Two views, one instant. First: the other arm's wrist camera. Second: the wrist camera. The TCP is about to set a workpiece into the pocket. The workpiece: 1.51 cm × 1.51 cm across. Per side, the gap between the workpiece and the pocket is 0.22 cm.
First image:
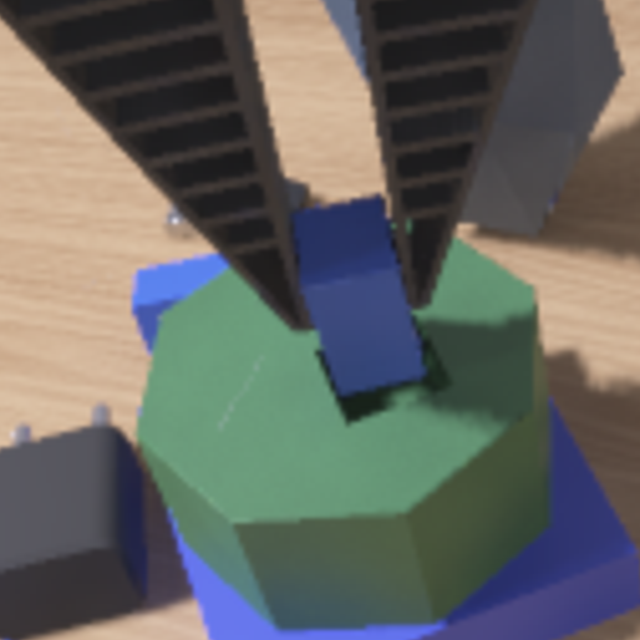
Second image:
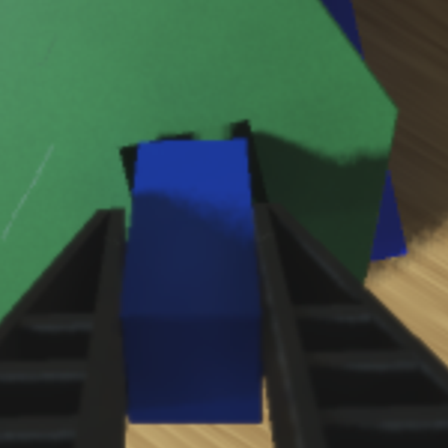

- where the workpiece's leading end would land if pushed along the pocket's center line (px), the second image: (194, 179)
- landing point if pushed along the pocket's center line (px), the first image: (377, 357)
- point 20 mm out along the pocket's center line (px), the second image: (199, 259)
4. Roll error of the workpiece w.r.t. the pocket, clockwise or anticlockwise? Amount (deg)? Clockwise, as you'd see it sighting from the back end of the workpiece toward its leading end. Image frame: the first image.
clockwise, 11 degrees
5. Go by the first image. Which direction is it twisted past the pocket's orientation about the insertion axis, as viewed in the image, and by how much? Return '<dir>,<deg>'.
clockwise,11
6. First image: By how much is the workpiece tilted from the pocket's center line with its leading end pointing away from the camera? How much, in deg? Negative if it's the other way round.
13
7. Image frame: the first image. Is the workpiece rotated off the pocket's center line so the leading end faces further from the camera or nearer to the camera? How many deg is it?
further, 13 degrees
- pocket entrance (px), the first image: (382, 367)
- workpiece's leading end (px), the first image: (375, 349)
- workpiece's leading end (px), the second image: (194, 184)
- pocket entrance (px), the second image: (198, 196)
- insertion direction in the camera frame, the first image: [0.04, 0.60, 0.80]
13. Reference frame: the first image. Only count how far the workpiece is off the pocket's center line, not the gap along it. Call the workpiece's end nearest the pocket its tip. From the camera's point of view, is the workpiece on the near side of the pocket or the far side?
The far side.
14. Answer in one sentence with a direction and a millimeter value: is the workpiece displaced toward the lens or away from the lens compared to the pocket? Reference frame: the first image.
It is displaced 2.7 mm away from the lens.
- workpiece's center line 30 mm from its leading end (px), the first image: (347, 255)
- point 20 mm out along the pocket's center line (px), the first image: (362, 285)
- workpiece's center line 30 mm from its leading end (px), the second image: (192, 341)
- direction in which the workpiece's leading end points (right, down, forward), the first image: [0.00, 0.40, 0.92]
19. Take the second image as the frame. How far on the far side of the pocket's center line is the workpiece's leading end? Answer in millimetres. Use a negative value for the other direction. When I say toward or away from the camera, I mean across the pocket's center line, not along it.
-2.6
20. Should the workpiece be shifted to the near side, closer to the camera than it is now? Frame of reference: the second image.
No
